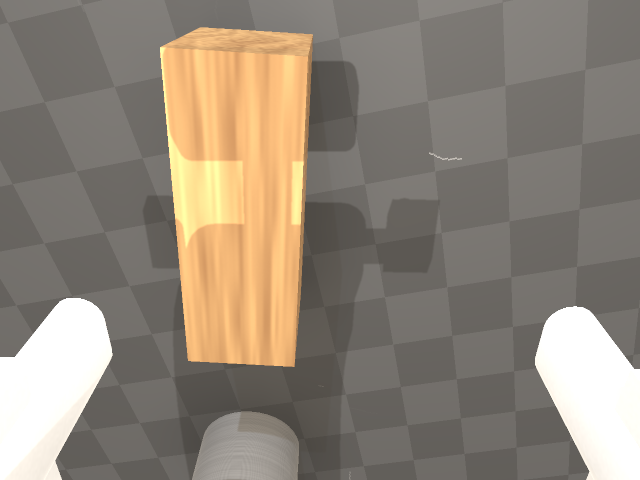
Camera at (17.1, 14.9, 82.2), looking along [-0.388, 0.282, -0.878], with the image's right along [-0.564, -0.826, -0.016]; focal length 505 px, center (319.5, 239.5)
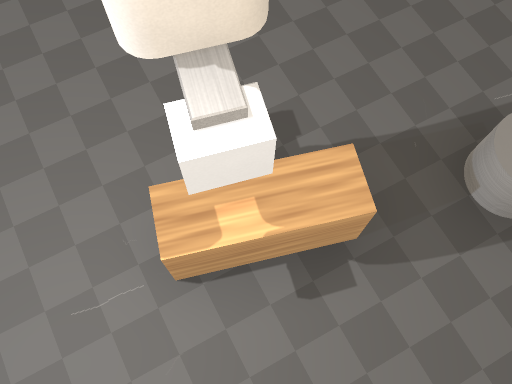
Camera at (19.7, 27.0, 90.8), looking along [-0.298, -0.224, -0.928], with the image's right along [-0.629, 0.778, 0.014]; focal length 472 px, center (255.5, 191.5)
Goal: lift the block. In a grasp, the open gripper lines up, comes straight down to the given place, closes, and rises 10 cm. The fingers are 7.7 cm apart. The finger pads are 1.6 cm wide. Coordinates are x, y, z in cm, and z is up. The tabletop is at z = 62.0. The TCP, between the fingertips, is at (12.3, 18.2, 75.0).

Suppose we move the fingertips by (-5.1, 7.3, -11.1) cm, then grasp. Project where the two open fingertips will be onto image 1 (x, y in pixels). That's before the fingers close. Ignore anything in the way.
(170, 318) and (340, 322)

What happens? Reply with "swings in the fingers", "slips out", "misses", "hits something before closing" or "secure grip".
secure grip

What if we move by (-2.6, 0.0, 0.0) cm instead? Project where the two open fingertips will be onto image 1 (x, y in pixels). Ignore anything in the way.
(205, 417) and (589, 424)

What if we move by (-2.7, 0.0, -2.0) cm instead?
(224, 353) and (553, 359)

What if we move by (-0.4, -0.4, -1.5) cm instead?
(166, 291) and (538, 297)

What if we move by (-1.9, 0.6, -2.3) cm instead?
(187, 335) and (509, 340)

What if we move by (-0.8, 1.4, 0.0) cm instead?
(87, 389) and (483, 397)

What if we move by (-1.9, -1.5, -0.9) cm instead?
(246, 331) and (627, 338)

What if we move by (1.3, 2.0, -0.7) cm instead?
(3, 310) and (398, 317)
